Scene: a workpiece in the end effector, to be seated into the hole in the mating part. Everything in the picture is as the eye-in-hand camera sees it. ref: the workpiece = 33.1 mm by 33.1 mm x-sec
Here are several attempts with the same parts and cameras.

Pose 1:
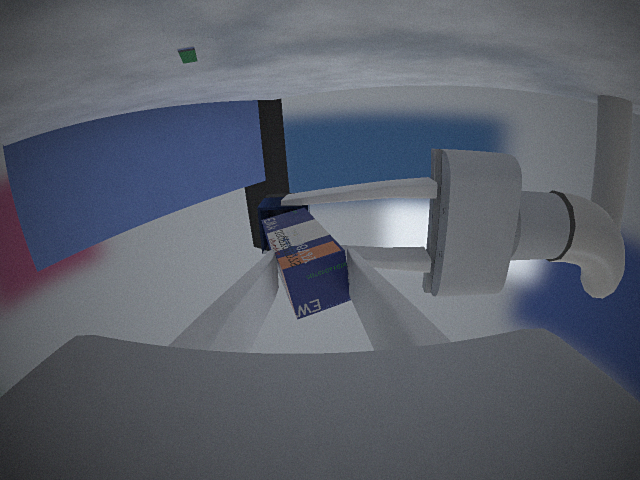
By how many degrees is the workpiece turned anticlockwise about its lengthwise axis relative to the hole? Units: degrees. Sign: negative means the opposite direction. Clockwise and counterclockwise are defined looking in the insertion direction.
9
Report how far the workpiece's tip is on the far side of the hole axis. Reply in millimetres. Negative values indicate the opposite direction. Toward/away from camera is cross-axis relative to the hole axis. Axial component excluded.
-1.2
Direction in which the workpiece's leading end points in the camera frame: [-0.32, -0.39, 0.86]

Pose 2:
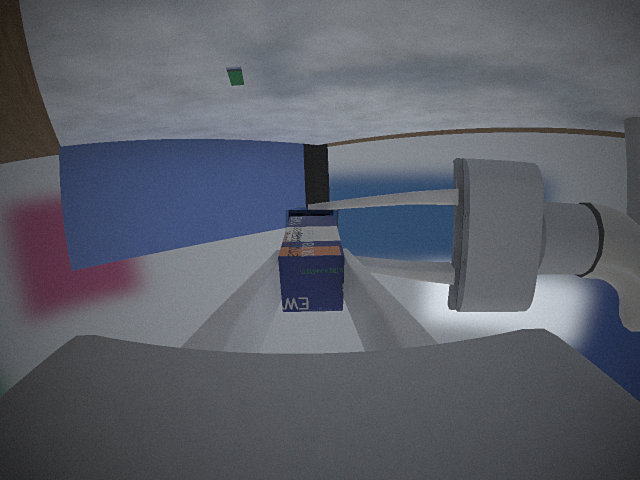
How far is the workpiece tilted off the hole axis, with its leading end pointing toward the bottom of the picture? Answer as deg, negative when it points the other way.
-11
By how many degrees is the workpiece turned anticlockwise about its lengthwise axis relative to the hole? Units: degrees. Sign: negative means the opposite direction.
0
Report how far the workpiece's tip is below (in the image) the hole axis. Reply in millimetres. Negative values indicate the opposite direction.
0.4
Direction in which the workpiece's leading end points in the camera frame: [-0.02, -0.35, 0.94]
